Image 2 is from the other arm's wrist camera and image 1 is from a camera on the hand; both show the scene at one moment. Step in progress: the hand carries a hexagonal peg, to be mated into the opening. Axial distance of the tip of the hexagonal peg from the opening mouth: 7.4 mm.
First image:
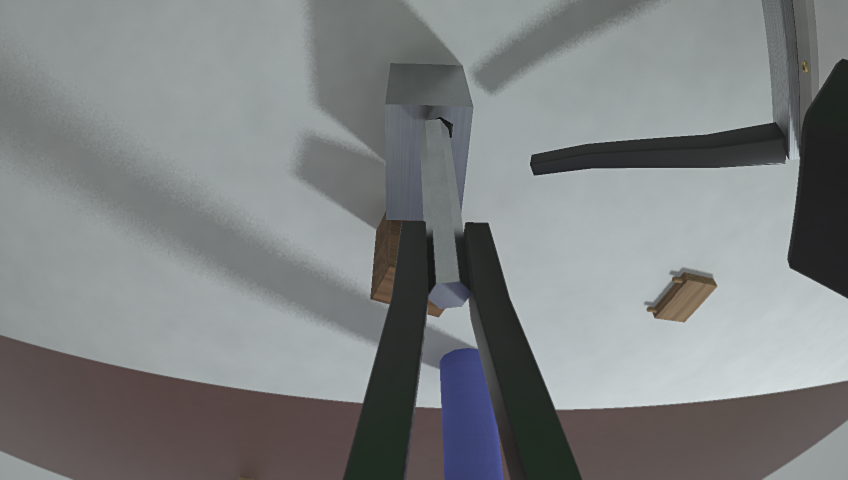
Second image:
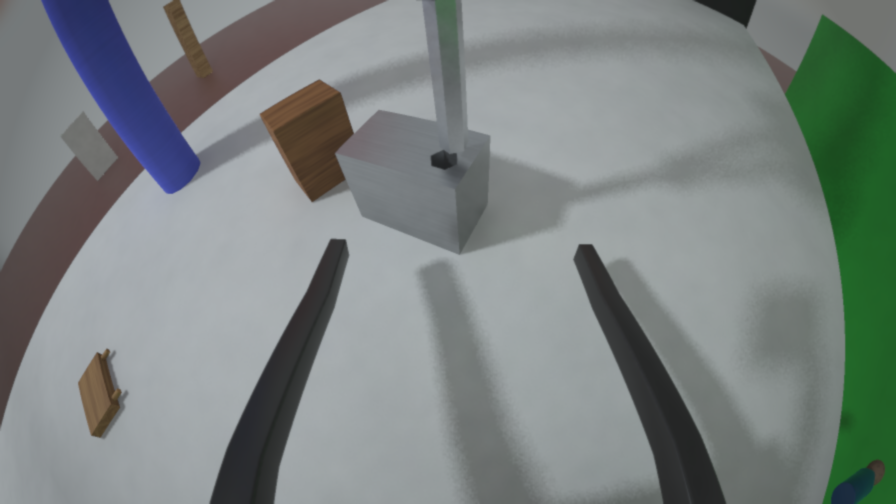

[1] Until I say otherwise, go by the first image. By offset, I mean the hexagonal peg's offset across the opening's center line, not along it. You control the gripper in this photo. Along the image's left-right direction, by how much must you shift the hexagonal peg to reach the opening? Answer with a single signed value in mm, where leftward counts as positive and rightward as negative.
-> -2 mm
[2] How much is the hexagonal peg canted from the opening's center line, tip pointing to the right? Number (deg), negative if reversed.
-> -1
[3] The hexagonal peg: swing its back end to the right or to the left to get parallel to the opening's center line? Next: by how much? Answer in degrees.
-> 1 degree left
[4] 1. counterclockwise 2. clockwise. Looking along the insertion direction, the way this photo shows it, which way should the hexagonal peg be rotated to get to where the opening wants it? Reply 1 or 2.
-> 1
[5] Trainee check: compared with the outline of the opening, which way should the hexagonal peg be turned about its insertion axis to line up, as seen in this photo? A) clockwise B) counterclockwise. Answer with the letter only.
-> B
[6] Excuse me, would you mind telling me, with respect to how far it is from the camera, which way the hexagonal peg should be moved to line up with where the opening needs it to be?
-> Farther from the camera
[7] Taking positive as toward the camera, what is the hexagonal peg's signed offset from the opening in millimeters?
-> +4 mm
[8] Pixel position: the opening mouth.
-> (439, 130)
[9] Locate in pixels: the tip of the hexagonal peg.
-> (433, 130)
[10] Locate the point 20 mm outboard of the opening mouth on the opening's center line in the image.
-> (441, 155)
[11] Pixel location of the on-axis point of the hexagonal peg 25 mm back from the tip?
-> (437, 164)
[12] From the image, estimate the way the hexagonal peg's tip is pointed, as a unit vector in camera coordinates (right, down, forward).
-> [-0.03, -0.68, 0.74]
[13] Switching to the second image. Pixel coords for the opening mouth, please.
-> (444, 159)
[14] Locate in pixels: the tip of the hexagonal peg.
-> (454, 144)
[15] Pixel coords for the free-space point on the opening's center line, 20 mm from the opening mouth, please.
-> (440, 121)
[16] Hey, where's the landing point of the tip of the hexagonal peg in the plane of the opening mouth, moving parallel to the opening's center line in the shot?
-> (455, 157)
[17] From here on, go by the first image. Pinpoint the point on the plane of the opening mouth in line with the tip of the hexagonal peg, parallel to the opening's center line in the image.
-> (433, 122)
